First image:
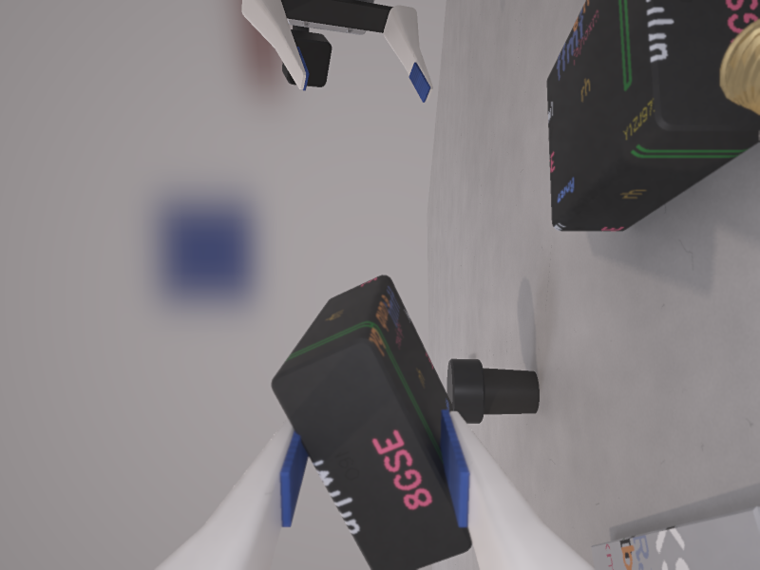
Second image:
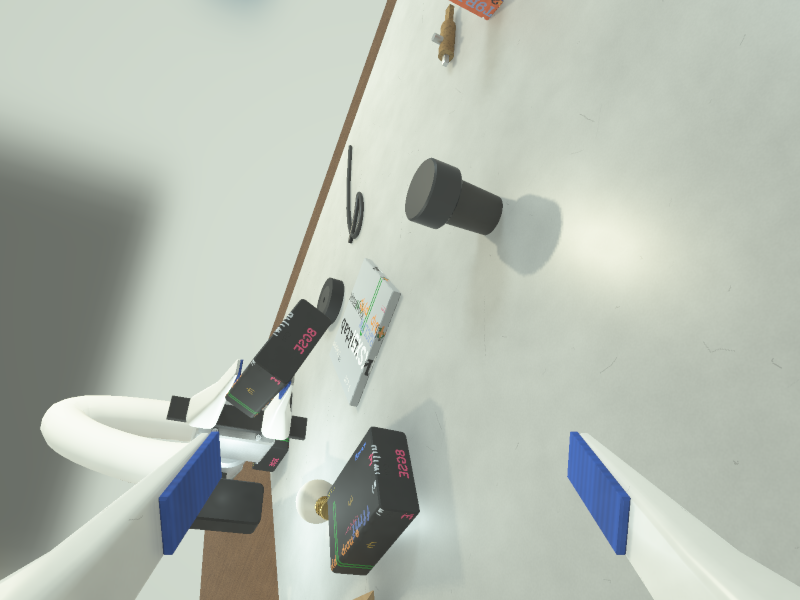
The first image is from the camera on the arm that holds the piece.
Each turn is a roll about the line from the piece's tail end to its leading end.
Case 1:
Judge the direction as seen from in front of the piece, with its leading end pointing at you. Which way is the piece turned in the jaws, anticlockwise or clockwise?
Clockwise
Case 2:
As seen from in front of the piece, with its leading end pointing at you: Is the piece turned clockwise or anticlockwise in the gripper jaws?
Clockwise
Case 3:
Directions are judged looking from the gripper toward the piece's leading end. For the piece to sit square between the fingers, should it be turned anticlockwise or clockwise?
Clockwise
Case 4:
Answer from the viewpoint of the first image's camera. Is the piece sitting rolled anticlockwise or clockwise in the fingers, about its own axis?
Anticlockwise
